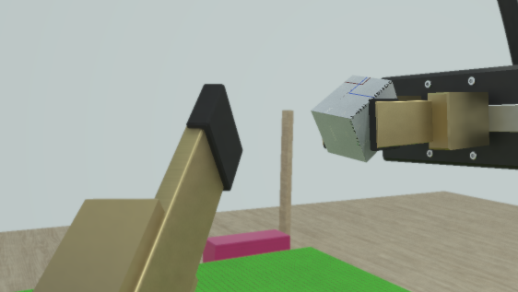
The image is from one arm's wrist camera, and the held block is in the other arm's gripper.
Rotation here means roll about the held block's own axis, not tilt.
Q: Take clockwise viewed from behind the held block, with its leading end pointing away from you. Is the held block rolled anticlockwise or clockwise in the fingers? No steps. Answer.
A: Anticlockwise
